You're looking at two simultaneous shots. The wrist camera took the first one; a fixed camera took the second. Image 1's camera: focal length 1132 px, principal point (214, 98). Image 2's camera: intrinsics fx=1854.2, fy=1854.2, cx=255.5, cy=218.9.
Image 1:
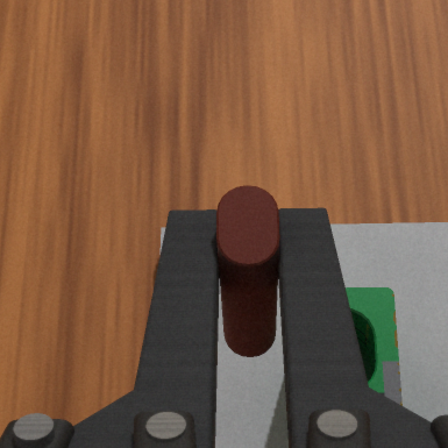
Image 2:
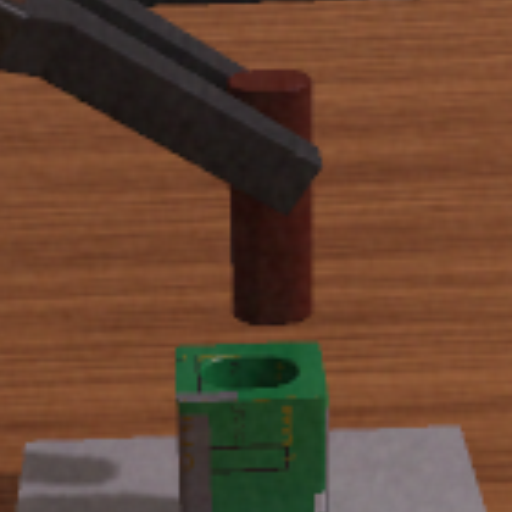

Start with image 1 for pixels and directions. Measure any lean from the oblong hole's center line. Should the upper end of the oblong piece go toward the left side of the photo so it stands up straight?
Yes
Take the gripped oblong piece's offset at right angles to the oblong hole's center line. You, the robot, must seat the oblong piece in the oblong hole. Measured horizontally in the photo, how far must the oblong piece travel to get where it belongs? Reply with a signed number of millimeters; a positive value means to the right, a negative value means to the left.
+16.4 mm
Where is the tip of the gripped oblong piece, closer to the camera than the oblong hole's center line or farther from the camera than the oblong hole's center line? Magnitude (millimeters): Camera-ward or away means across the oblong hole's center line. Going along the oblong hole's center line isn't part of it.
Farther, 4.5 mm
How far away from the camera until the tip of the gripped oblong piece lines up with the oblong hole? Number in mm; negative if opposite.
-4.5
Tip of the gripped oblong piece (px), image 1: (249, 321)
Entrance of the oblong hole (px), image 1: (343, 349)
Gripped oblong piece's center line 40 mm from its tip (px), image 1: (247, 226)
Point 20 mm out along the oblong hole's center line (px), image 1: (346, 307)
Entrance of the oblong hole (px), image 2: (249, 370)
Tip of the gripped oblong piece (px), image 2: (272, 312)
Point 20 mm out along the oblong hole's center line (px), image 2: (247, 253)
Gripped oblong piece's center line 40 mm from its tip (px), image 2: (269, 83)
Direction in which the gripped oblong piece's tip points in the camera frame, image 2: [0.02, 0.91, 0.42]
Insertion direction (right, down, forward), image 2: [0.02, 0.92, 0.38]
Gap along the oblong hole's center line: 2.0 mm
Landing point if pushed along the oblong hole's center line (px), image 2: (272, 324)
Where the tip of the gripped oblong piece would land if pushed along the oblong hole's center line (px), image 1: (250, 326)
